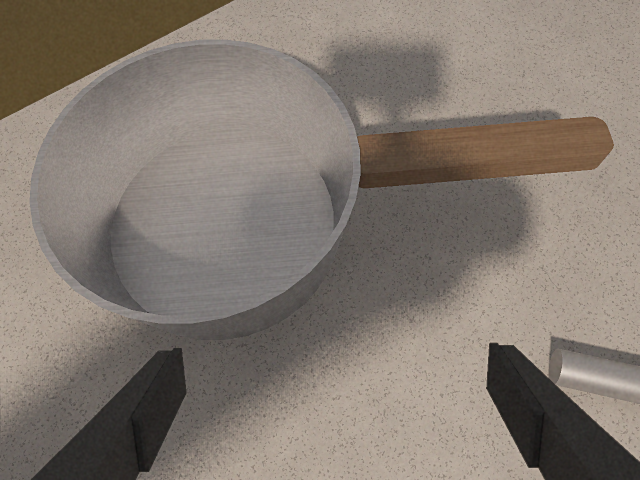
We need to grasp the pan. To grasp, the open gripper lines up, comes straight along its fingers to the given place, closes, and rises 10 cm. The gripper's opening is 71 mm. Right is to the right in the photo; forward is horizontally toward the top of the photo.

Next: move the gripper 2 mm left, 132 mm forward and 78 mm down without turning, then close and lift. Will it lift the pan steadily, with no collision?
No.
